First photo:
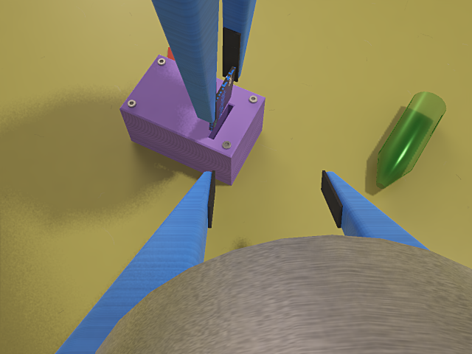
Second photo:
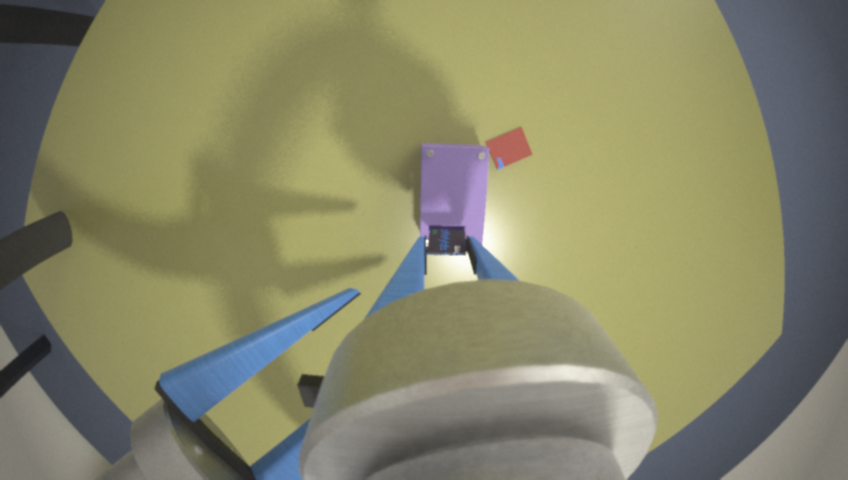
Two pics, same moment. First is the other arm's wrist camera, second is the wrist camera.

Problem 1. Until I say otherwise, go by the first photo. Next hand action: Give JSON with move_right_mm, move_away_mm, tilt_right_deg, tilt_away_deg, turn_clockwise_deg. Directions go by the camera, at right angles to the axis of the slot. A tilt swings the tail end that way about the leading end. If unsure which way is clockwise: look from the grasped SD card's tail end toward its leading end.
{"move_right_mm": 0.4, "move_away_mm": -0.2, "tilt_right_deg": -5, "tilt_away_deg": 8, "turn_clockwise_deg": 1}
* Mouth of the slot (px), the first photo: (221, 120)
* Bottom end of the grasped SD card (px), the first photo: (220, 113)
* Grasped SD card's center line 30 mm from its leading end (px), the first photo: (223, 86)
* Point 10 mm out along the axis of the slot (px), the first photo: (220, 111)
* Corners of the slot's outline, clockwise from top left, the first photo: (228, 103), (233, 105), (213, 139), (207, 136)
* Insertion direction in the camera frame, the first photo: [-0.01, 0.44, 0.90]
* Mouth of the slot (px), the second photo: (446, 228)
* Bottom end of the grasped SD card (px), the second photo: (447, 231)
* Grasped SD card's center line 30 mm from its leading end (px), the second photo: (446, 252)
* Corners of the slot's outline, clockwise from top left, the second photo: (428, 225), (464, 226), (464, 231), (428, 230)
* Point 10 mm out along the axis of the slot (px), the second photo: (447, 233)
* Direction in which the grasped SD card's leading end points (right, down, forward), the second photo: [0.08, -0.45, 0.89]
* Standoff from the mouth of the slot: 7 mm
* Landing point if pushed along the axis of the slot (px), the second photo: (446, 228)
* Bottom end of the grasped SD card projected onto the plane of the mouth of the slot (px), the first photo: (220, 120)
